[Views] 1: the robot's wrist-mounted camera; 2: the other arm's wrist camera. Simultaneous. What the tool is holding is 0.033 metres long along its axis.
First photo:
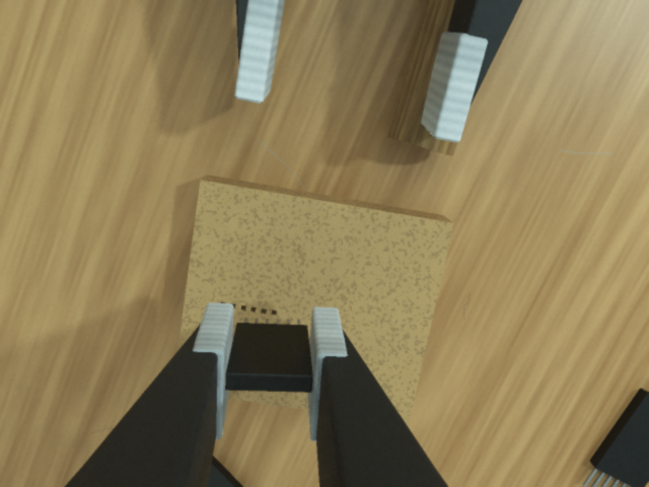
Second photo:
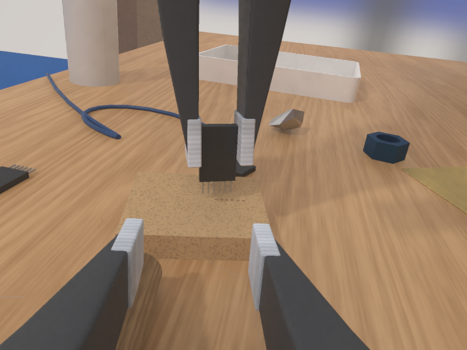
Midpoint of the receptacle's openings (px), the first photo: (248, 308)
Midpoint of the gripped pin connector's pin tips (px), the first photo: (272, 320)
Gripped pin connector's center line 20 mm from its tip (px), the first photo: (270, 354)
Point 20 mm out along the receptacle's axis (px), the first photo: (238, 340)
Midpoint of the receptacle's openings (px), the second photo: (229, 199)
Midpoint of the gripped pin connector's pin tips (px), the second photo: (216, 192)
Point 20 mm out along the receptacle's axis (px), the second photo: (233, 160)
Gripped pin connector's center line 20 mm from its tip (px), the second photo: (217, 152)
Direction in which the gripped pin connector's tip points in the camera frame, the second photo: [-0.05, 0.90, 0.44]
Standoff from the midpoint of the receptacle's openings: 2.9 mm
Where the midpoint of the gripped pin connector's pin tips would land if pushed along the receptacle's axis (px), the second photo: (216, 198)
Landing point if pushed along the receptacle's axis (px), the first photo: (273, 316)
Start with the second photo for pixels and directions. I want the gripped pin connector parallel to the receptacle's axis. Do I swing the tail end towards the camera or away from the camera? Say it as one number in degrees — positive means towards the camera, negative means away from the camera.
0
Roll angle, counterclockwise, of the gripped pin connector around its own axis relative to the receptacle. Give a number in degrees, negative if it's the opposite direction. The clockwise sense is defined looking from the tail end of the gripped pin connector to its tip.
6
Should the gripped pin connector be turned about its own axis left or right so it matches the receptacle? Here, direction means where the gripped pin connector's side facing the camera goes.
Left
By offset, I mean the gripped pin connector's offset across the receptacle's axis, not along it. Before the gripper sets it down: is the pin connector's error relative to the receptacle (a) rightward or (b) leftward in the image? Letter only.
b
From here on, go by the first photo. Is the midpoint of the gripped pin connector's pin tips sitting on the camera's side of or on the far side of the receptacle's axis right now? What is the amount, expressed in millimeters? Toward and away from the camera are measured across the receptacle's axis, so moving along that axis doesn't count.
0.3 mm to the far side
